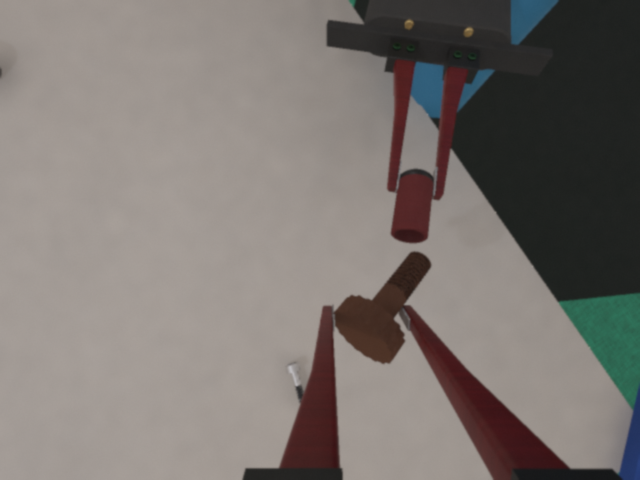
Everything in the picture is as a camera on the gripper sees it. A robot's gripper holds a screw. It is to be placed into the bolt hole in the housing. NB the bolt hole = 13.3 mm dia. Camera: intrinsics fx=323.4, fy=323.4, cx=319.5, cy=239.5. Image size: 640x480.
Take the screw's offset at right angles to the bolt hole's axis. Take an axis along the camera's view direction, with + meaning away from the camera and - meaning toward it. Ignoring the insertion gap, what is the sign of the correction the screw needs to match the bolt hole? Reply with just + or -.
-
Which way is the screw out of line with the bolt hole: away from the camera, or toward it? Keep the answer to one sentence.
It is out of line away from the camera.
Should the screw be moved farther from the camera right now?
No
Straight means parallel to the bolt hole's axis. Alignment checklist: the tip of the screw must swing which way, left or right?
left
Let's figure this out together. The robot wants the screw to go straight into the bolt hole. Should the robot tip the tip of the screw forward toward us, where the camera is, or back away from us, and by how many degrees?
Forward toward us, 19.2 degrees.
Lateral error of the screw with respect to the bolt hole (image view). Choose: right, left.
Right
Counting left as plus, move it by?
6 mm
